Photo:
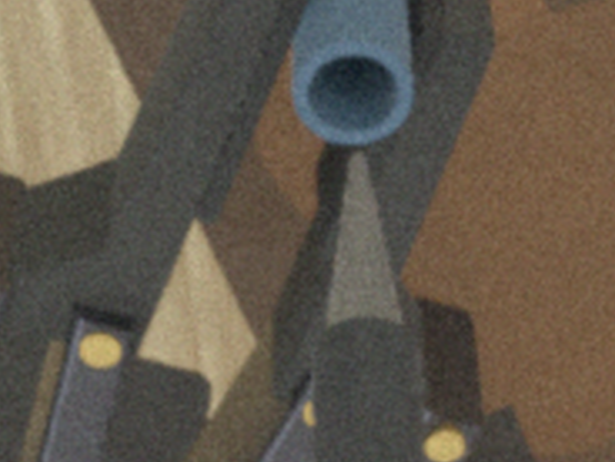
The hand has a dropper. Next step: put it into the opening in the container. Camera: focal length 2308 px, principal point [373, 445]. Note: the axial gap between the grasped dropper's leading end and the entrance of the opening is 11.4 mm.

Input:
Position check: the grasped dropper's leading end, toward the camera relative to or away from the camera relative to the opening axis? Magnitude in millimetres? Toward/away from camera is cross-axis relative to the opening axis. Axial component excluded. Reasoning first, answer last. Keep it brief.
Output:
Tip at [357, 158], opening at [353, 93]
Gap along the axis ≈ 11.4 mm
Pushed straight in, it lands at [354, 94]
Its miss has a component of 0.3 px away from the camera
Scale that way ≈ 8.57 px/mm
Offset = 0.3 / 8.57 = 0.0 mm
Answer: 0.0 mm

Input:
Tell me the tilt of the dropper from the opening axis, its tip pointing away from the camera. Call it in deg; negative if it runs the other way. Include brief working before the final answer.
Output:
If it were straight, the dropper would be seen about 34° from end-on
It's seen about 38° from end-on
Its rear end leans 38 - 34 = 4° away from the camera, so its tip points toward the camera
Answer: -4

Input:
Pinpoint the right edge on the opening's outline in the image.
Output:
[398, 91]

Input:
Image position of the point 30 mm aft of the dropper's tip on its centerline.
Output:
[366, 374]

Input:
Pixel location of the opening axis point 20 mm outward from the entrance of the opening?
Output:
[358, 210]

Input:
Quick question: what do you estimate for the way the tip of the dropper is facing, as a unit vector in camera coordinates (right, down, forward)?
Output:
[-0.03, -0.71, 0.70]

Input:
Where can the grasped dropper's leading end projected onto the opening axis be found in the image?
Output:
[356, 158]
